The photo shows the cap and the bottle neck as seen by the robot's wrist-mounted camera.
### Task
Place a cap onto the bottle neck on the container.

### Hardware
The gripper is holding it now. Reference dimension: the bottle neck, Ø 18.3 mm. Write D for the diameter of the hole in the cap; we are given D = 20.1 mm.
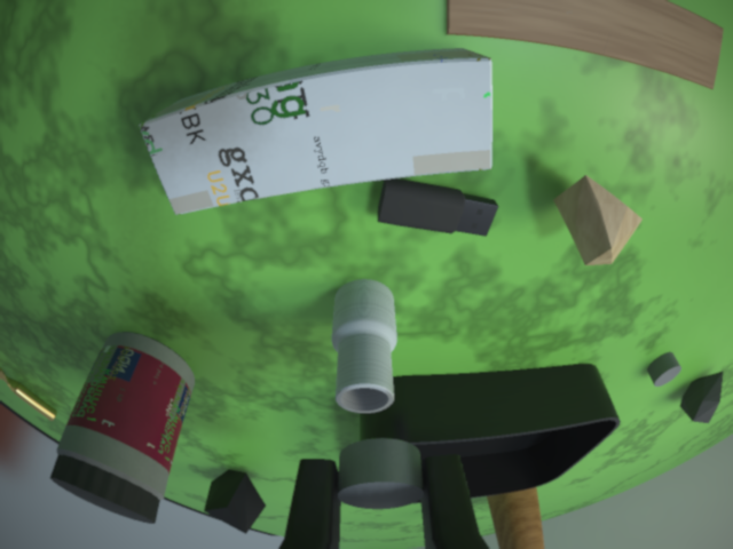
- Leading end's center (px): [379, 456]
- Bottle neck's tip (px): [364, 400]
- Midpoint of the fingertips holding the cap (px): [380, 473]
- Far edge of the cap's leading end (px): [379, 471]
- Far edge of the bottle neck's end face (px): [365, 413]
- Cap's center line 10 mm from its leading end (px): [380, 487]
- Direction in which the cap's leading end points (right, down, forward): [-0.02, -0.57, 0.82]
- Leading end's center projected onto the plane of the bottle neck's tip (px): [377, 401]
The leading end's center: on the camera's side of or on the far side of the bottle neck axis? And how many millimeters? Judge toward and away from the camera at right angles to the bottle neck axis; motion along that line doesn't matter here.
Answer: 0.8 mm to the far side
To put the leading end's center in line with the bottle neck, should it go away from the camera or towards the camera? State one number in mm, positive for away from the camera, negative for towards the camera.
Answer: -0.8
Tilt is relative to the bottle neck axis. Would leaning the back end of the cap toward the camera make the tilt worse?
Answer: Yes
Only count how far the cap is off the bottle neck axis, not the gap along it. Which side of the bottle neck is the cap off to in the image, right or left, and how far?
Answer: Right, 4.1 mm
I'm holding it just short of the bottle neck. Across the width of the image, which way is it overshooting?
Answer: To the right.
